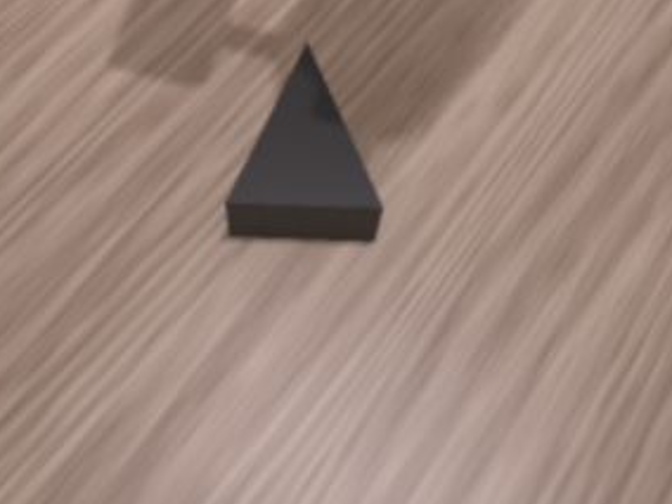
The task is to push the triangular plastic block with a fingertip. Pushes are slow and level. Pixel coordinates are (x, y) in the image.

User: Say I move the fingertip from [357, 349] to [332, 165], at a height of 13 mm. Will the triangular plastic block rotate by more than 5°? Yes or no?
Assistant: Yes

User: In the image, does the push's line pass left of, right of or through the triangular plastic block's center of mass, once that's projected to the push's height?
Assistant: Right of it

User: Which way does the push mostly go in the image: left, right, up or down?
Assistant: up
